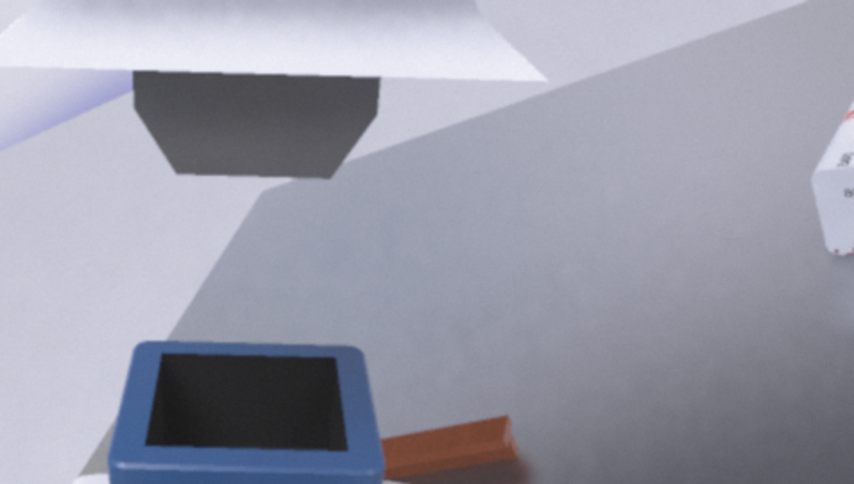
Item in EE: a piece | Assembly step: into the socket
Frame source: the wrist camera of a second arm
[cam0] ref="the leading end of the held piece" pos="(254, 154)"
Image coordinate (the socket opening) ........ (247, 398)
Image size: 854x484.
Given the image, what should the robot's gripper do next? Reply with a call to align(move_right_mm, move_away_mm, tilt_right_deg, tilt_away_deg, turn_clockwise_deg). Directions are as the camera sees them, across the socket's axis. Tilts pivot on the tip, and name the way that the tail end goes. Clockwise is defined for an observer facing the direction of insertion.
align(0.0, 0.0, 0, 0, 0)
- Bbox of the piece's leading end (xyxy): [176, 132, 330, 179]
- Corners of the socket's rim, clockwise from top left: (161, 352), (336, 357), (348, 451), (144, 446)
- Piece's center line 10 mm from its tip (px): (257, 48)
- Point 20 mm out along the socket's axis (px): (252, 231)
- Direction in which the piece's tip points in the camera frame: [-0.02, 0.85, 0.53]
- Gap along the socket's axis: 28 mm
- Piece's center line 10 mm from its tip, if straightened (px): (256, 48)
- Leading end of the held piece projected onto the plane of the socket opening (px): (247, 398)
